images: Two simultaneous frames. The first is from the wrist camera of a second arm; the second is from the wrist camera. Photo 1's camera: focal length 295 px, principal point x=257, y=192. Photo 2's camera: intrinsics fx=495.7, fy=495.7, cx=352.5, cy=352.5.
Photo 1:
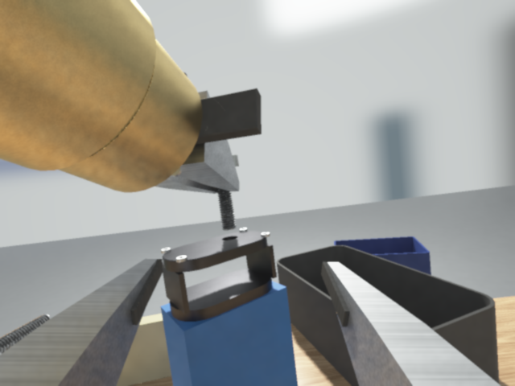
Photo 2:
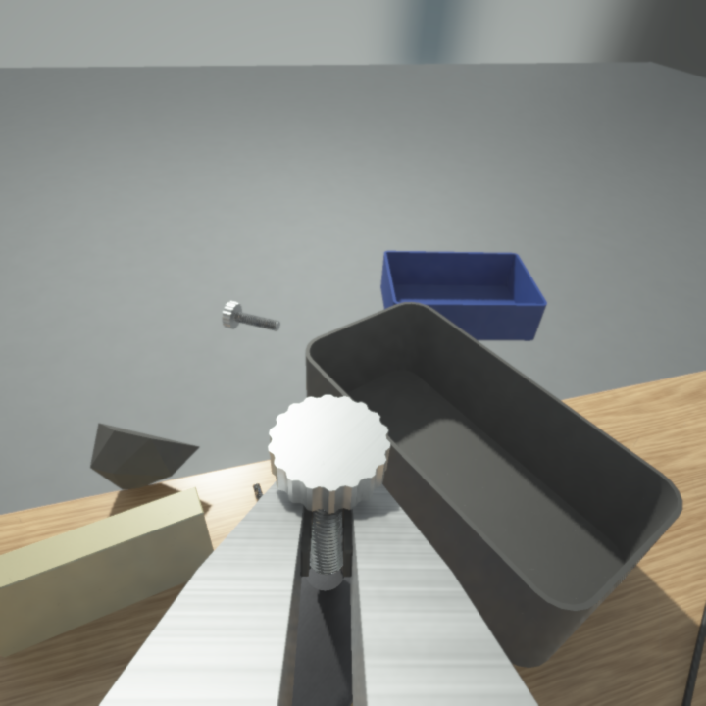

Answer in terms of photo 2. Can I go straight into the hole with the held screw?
Yes. It's lined up and straight, so push it straight in.
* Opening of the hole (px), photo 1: x=229, y=238
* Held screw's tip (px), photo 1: x=229, y=228
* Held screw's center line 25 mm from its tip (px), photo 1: x=224, y=192
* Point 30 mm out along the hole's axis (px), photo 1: x=224, y=194
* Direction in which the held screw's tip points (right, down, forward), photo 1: [0.12, 0.99, 0.09]
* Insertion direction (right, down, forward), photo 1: [0.12, 0.99, 0.09]
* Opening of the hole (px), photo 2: x=325, y=570
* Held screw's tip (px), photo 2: x=326, y=557
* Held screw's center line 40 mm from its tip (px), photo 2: x=329, y=463
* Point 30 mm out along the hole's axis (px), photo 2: x=326, y=508
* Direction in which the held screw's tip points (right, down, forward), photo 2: [-0.05, 0.76, 0.65]
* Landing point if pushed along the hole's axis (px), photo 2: x=326, y=568
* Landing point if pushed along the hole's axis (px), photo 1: x=230, y=238
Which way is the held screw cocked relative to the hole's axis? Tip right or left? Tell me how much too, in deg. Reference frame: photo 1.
0°
